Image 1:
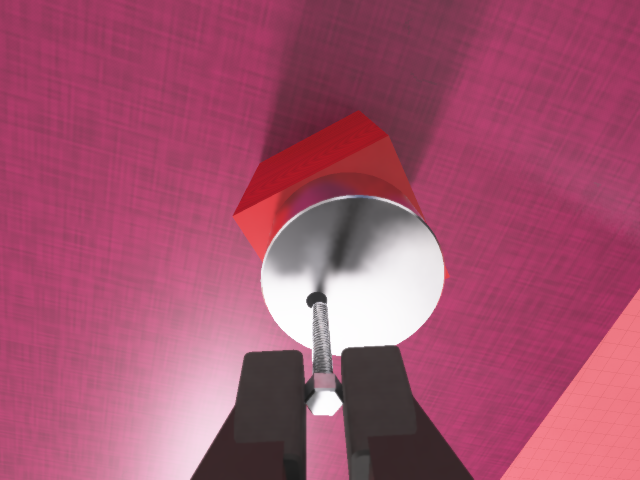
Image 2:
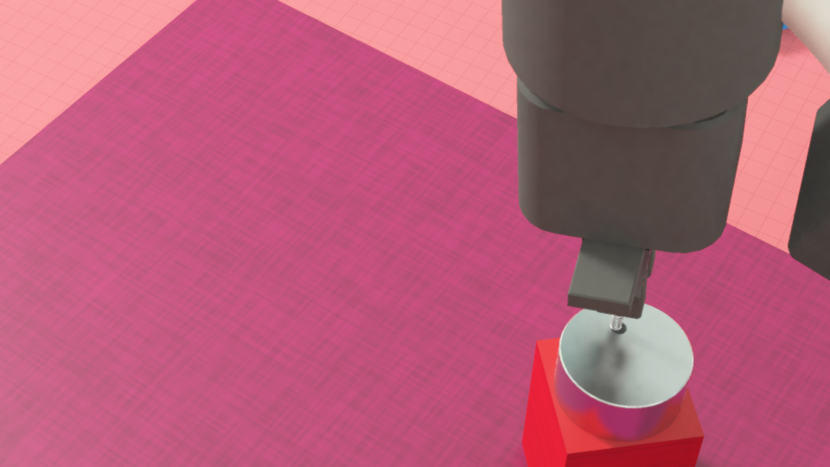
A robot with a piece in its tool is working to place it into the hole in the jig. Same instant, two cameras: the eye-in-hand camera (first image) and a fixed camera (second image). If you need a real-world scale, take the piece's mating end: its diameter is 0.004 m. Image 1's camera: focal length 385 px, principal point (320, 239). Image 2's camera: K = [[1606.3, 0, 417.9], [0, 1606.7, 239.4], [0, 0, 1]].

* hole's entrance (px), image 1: (316, 301)
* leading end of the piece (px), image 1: (319, 308)
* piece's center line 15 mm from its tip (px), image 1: (321, 350)
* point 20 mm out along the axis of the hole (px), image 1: (318, 358)
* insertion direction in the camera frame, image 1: [-0.03, -0.41, 0.91]
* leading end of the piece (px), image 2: (615, 325)
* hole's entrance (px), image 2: (619, 327)
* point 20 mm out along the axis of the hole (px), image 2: (626, 290)
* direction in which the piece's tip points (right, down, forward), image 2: [-0.03, 0.65, 0.76]
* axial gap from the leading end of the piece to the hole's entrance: 1.6 mm
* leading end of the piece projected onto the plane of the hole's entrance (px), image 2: (615, 328)
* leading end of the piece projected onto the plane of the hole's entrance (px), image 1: (319, 304)

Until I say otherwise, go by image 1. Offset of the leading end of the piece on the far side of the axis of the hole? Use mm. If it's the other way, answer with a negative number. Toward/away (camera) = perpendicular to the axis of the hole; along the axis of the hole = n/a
1.1

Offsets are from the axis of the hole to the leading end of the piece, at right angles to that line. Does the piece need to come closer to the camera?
Yes.

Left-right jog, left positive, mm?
0.7 mm

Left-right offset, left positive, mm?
-0.7 mm

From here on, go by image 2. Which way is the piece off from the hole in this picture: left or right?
left

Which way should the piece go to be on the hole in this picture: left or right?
right
